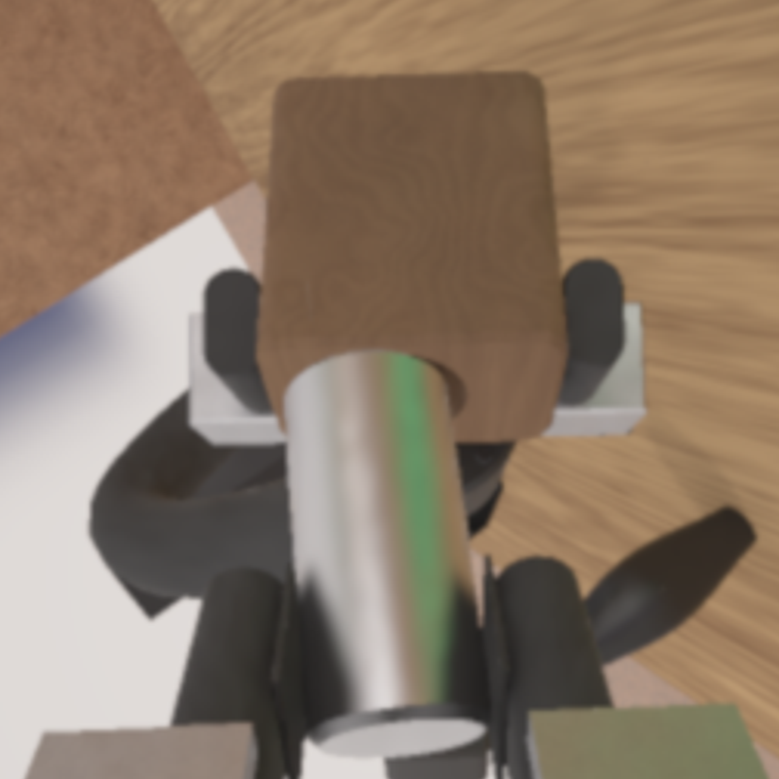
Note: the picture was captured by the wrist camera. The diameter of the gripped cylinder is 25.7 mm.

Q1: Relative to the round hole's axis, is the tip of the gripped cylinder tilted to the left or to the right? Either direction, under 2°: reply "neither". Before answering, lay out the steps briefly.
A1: Tip at (364, 391)
50 mm back along its center line: (398, 699)
If it were straight, that would be at (361, 702)
The difference has a component of 36.5 px to the right
At about 7.26 px/mm, that's 36.5 / 7.26 = 5.0 mm
Its back end leans asin(5.0 / 50) = 6° that way, so its tip points to the left
Final answer: left
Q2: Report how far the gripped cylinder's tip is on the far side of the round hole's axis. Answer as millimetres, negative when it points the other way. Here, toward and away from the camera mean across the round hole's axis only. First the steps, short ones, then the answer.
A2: Tip at (364, 391), round hole at (391, 398)
Gap along the axis ≈ 17.8 mm
Pushed straight in, it lands at (365, 299)
Its miss has a component of 97.0 px nearer to the camera
Scale that way ≈ 3.23 px/mm
Offset = 97.0 / 3.23 = 30.0 mm
Final answer: -30.0
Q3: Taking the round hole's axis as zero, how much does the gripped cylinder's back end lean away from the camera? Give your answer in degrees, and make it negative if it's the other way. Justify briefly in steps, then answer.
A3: If it were straight, the gripped cylinder would be seen about 57° from end-on
It's seen about 57° from end-on
Its back end leans 57 - 57 = 0°
Final answer: 0
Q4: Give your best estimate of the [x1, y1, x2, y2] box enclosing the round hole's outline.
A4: [315, 353, 467, 435]
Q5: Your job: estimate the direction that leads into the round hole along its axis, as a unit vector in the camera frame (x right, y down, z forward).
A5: [-0.01, -0.92, 0.38]
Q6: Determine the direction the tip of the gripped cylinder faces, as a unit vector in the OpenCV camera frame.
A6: [-0.11, -0.92, 0.38]
